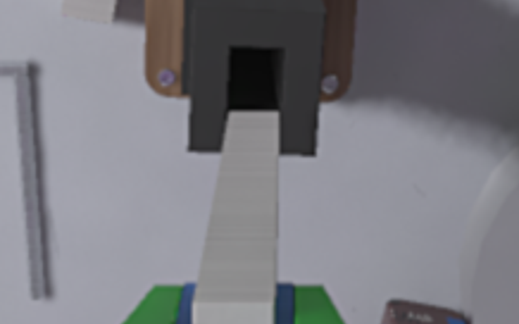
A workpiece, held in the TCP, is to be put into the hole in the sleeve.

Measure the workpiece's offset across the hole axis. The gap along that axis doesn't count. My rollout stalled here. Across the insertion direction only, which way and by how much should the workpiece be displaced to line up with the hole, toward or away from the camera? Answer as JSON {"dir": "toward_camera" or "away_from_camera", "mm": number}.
{"dir": "toward_camera", "mm": 6.6}
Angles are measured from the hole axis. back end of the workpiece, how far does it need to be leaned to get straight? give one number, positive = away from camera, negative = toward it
+6°
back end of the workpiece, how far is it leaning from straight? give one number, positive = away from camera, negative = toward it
-6°
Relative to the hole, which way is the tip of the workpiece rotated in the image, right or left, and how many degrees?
Right, 3 degrees
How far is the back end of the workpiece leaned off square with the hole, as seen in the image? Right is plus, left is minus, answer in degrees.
-3°
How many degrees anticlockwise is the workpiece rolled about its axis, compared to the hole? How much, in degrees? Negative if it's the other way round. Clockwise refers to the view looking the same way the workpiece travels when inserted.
3
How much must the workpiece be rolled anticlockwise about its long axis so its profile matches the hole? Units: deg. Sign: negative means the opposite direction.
-3
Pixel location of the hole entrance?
[255, 84]
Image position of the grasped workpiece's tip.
[254, 146]
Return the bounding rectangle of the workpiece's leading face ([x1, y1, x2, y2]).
[229, 111, 279, 180]
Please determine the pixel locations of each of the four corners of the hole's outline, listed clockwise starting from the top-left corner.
[229, 46], [285, 48], [281, 121], [226, 119]
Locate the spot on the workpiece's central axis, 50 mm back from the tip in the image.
[245, 235]
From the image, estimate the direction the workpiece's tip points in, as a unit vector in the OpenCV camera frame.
[0.00, -0.20, 0.98]
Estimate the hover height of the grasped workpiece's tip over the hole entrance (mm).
14.2 mm
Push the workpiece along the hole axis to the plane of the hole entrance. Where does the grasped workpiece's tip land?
[252, 119]
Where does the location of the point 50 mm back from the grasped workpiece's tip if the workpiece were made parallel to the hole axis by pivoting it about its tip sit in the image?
[266, 269]
